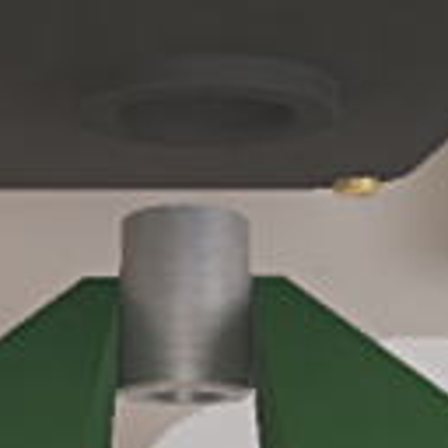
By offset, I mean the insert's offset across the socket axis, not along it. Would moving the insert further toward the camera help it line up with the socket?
Yes
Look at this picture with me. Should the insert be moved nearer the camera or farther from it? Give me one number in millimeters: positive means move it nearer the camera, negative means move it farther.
+8.9 mm
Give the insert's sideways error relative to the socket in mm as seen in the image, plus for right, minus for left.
-1.7 mm
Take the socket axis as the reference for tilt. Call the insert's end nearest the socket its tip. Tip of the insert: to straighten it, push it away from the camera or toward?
Toward
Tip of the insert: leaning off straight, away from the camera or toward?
Away
